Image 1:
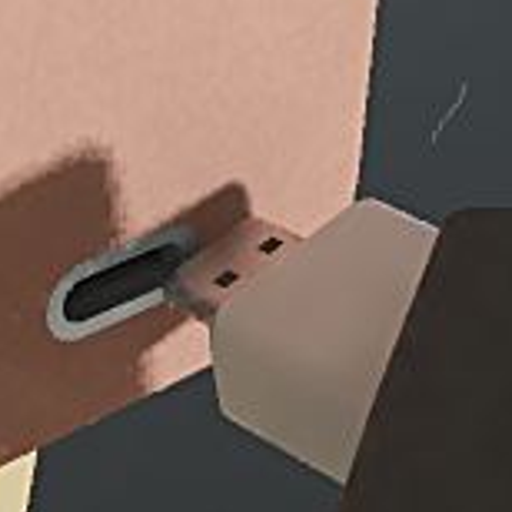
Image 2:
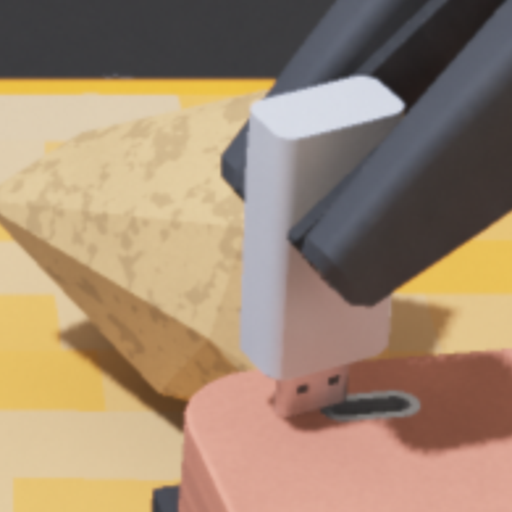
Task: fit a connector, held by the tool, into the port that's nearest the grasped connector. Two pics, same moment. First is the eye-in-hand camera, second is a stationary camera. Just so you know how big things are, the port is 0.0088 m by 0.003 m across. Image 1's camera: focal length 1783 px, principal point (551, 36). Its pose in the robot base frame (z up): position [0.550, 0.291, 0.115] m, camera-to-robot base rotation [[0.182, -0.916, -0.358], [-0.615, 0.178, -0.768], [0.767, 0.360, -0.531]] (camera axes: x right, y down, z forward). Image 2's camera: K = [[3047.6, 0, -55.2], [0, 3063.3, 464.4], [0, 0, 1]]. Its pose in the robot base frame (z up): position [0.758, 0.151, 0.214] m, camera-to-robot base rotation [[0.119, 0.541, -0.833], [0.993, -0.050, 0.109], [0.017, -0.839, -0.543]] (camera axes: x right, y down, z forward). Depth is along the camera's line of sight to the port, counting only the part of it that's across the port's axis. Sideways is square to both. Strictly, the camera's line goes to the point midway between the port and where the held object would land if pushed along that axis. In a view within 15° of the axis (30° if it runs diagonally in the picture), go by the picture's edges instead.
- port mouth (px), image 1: (124, 281)
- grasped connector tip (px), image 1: (211, 258)
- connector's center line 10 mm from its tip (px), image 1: (334, 321)
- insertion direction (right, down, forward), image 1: [-0.77, -0.36, 0.53]
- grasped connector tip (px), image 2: (310, 404)
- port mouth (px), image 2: (369, 406)
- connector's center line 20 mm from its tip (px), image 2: (319, 240)
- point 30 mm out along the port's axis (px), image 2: (397, 147)
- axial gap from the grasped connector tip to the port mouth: 0.4 mm
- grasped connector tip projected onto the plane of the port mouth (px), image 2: (310, 408)
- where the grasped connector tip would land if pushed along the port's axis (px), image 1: (206, 255)
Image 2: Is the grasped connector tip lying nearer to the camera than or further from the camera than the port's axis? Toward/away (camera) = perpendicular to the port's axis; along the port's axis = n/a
nearer
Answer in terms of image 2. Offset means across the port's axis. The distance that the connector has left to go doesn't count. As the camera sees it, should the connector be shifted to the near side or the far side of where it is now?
the far side
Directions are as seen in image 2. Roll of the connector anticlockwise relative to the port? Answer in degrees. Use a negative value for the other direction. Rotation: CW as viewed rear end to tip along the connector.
13
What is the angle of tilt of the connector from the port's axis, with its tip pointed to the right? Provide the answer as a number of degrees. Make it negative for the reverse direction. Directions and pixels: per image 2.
2
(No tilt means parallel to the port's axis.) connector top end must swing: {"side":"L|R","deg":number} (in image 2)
{"side":"R","deg":2}
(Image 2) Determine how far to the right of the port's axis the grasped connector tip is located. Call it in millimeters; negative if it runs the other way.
-6.0
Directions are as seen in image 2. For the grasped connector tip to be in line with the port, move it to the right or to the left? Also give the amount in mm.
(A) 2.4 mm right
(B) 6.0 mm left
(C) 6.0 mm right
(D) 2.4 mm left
C
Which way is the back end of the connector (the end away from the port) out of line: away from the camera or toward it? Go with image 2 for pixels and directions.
Toward it
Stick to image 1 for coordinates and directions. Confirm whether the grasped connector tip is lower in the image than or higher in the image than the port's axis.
higher
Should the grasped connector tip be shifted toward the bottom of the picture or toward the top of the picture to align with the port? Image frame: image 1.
down
